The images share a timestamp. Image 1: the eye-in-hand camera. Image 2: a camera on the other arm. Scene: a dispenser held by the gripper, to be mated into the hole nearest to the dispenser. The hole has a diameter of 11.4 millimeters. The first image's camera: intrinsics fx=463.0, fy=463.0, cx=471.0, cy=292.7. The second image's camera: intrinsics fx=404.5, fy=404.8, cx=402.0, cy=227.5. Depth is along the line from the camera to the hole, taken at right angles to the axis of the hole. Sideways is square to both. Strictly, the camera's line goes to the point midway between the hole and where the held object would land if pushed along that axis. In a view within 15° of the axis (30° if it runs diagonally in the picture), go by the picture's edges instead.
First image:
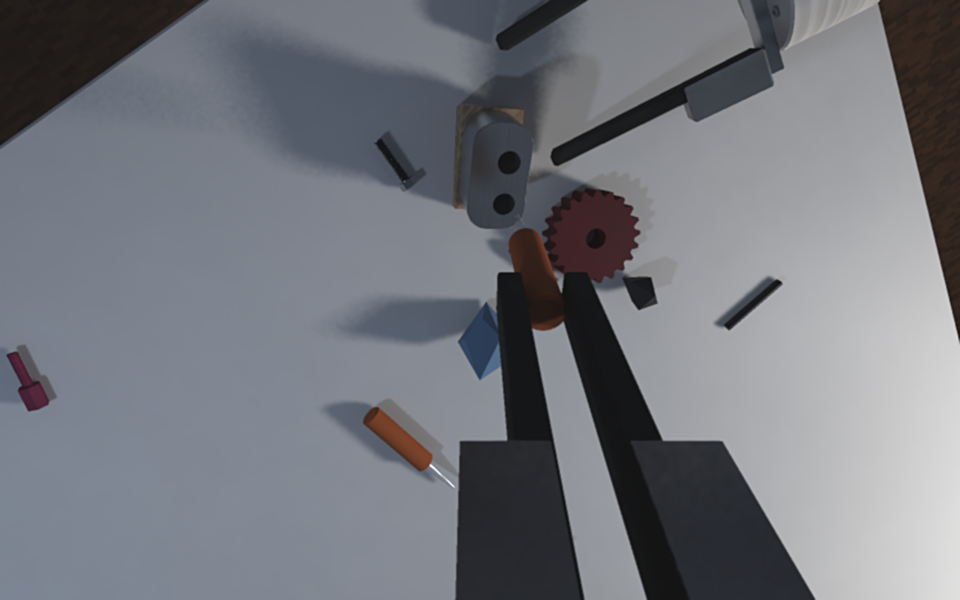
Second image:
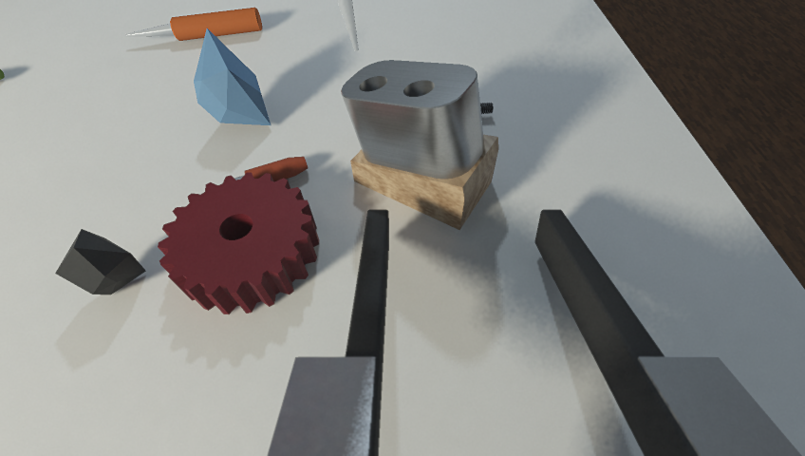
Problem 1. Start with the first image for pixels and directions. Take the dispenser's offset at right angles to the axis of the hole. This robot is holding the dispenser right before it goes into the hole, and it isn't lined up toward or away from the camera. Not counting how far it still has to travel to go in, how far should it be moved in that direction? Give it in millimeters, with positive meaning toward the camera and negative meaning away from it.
+1.9 mm
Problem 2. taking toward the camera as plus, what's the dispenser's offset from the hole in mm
-1.9 mm
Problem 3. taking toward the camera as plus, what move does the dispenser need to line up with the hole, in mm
+1.9 mm
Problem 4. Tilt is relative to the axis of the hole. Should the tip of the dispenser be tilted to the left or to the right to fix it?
The tip should be tilted to the left.
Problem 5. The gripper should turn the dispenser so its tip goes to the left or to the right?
So the tip goes to the left.
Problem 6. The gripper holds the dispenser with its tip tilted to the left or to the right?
The tip is tilted to the right.
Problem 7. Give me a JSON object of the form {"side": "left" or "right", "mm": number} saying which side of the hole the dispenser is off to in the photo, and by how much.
{"side": "right", "mm": 2.7}
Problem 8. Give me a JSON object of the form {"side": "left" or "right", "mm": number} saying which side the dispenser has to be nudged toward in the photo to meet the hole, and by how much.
{"side": "left", "mm": 2.7}
